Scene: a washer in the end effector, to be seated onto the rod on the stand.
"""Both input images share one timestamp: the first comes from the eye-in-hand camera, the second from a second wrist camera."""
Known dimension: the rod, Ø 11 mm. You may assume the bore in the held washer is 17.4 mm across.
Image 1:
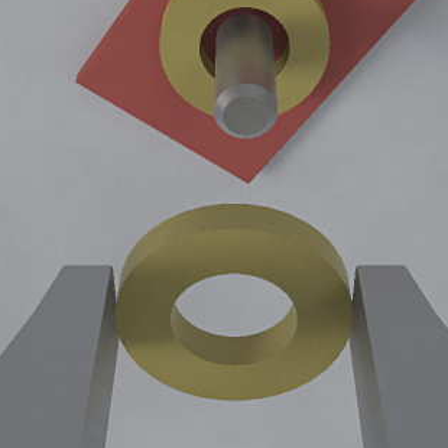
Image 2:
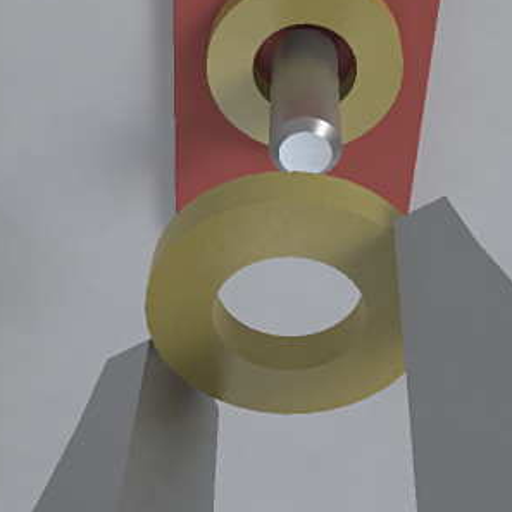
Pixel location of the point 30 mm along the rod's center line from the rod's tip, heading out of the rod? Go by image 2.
[306, 290]
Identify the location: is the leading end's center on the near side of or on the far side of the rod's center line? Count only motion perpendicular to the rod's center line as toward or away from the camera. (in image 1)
far side
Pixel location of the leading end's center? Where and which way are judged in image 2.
[289, 282]
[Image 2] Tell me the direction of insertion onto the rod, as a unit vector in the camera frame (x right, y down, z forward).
[0.02, -0.59, 0.81]
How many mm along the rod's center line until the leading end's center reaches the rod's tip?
36.5 mm
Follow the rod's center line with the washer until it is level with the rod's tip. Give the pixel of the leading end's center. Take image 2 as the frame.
[291, 114]
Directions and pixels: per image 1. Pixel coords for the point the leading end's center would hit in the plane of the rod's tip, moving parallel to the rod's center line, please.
[233, 150]
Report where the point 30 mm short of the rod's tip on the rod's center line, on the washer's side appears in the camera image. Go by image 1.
[248, 226]
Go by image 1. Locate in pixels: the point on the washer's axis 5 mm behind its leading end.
[233, 317]
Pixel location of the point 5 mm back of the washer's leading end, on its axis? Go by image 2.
[289, 311]
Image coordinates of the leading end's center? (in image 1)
[233, 293]
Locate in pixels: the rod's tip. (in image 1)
[245, 116]
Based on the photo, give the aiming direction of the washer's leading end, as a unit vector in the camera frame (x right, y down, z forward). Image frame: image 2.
[0.02, -0.59, 0.81]
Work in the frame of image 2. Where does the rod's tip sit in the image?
[305, 154]
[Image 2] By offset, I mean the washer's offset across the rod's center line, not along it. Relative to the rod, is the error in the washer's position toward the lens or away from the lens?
Toward the lens
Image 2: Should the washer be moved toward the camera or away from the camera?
away from the camera
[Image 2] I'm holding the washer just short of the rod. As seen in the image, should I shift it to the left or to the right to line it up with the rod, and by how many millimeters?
To the right, 2.0 mm
